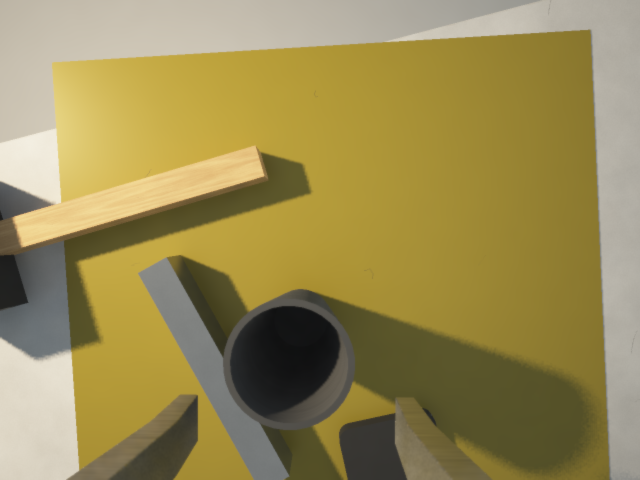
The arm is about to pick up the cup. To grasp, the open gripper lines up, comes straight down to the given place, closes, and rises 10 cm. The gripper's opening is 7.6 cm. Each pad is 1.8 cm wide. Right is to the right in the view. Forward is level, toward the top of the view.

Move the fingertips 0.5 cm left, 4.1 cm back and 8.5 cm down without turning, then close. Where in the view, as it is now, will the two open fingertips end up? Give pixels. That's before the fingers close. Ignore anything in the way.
(236, 419) and (361, 421)

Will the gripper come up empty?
Yes.

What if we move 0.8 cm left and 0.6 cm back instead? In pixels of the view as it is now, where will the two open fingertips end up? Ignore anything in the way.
(176, 432) and (373, 435)

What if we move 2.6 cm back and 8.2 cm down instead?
(242, 395) and (370, 397)
